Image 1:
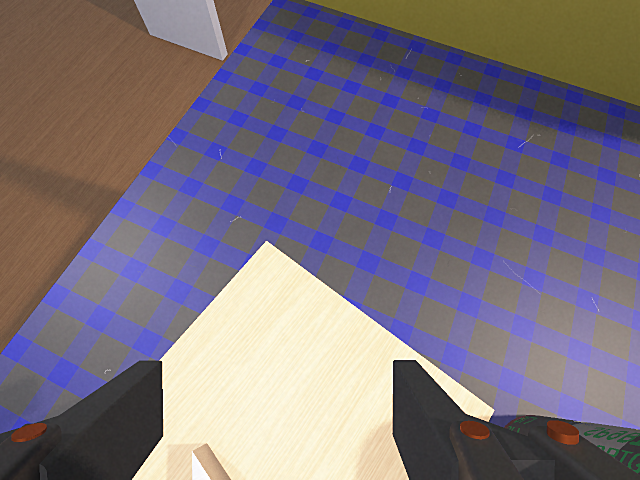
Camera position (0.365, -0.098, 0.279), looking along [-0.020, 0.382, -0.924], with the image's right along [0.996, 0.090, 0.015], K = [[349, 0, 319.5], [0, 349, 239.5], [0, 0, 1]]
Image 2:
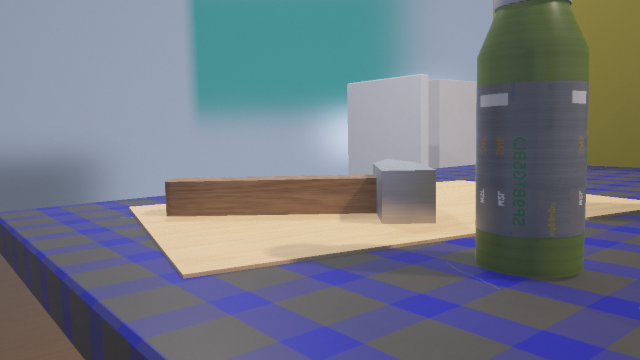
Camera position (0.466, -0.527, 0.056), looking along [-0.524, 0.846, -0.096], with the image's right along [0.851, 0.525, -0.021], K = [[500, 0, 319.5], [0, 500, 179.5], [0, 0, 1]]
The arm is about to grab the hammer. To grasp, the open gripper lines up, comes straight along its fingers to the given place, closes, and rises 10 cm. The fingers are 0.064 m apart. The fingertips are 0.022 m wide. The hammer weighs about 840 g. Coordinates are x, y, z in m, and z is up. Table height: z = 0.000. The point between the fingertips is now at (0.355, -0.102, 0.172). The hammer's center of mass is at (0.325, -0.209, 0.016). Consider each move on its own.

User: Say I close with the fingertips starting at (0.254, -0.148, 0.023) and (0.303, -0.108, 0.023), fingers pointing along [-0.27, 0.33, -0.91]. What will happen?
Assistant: The fingers miss it, and close on air.

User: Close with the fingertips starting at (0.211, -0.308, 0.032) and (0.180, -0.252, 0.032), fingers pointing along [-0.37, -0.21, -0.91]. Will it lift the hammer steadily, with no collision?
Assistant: No
